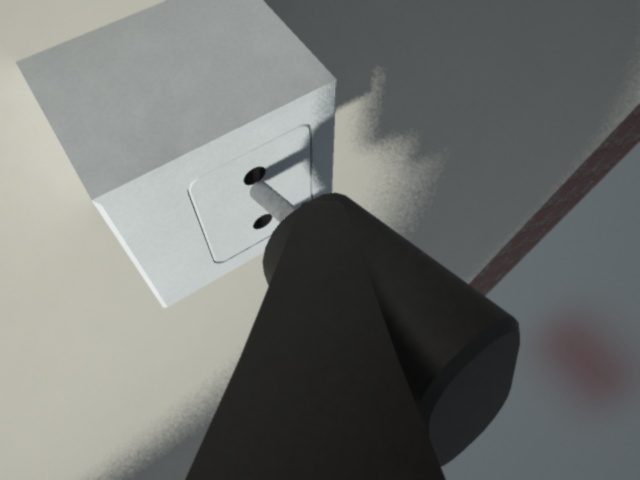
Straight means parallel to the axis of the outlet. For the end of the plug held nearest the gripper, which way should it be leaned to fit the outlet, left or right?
left
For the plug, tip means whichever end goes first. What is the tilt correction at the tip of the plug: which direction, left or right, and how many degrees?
Right, 9°
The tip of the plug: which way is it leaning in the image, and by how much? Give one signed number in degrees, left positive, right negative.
9°
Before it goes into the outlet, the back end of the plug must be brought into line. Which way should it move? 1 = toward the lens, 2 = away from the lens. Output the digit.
2
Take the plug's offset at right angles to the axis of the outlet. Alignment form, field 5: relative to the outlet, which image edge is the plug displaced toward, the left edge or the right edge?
Left edge
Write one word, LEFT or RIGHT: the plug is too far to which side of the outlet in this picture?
LEFT
